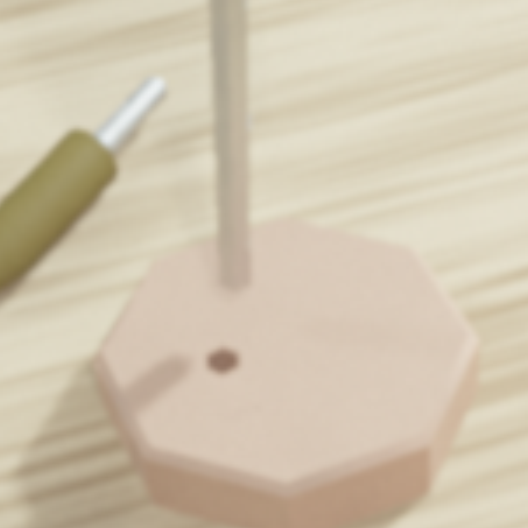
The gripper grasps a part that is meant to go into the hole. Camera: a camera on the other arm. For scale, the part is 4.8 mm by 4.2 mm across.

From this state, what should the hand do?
Tilt the part's upper end 4 degrees left and 3 degrees away from the camera, pivoting on its lower end. Move the part 3 mm left and 7 mm towards the camera. Then slide it straight in.

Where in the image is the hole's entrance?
[223, 360]

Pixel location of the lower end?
[235, 280]

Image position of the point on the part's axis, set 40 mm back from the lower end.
[228, 15]

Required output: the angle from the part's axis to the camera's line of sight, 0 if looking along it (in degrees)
45 degrees

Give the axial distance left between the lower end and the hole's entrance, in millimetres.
7 mm

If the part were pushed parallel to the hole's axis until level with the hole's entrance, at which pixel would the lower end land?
[240, 319]

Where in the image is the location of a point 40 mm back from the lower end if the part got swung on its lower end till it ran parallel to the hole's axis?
[198, 6]
